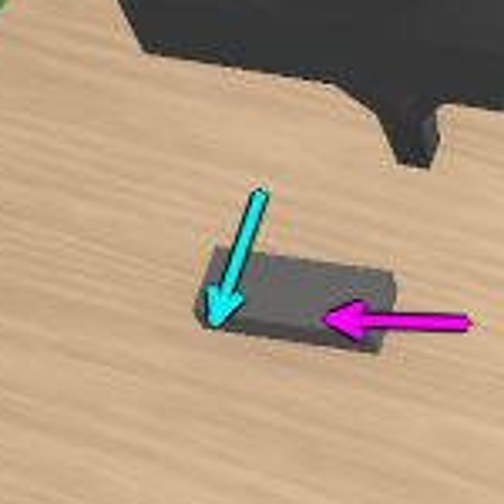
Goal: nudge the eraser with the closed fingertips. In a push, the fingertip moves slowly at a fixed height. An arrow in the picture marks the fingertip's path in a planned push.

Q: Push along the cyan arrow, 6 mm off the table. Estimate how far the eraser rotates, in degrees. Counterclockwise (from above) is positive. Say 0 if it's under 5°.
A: 42

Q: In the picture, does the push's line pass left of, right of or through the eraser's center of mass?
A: Left of it

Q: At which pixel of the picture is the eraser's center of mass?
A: (296, 300)

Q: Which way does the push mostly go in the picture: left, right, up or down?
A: down

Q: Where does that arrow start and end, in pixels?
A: From (260, 195) to (216, 319)
